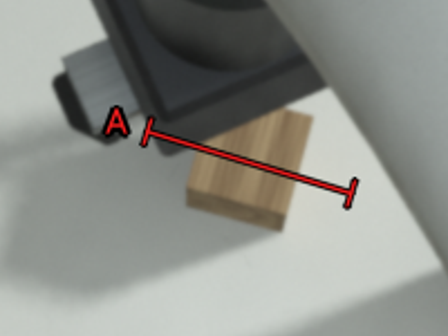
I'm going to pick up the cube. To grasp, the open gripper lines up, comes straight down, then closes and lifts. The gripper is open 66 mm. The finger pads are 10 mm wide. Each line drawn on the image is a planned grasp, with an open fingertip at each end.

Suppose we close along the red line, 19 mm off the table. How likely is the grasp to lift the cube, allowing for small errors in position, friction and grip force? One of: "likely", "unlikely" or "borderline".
likely
